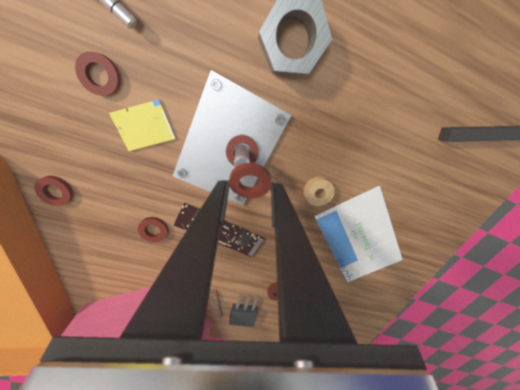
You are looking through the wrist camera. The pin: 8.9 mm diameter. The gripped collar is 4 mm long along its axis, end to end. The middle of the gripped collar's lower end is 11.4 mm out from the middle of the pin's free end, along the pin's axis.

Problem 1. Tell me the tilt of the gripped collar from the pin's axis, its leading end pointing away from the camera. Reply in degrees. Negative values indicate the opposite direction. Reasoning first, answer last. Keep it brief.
If it were straight, the gripped collar would be seen about 22° from end-on
It's seen about 43° from end-on
Its rear end leans 43 - 22 = 21° farther from the camera, so its leading end points closer to the camera
So: -21
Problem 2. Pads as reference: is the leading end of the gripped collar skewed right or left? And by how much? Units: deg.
Hard to tell from this view: somewhere between 23° left and 7° right. A closer look or another angle would help.
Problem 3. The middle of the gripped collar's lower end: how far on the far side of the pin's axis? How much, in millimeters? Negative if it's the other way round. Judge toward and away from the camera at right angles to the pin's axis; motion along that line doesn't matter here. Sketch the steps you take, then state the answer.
Leading end at (250, 178), pin at (241, 164)
Gap along the axis ≈ 11.4 mm
Pushed straight on, it lands at (250, 171)
Its miss has a component of 7.2 px farther from the camera
Scale that way ≈ 1.69 px/mm
Offset = 7.2 / 1.69 = 4.3 mm
So: 4.3
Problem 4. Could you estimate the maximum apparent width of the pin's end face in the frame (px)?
11 px
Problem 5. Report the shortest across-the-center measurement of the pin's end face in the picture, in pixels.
11 px
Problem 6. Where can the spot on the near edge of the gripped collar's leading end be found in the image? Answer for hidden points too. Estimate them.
(250, 162)
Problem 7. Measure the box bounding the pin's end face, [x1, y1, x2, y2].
[236, 158, 247, 169]
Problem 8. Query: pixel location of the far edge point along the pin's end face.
(241, 169)
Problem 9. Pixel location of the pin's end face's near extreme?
(241, 158)
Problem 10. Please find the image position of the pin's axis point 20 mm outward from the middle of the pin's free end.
(241, 177)
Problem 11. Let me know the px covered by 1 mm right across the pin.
1.8
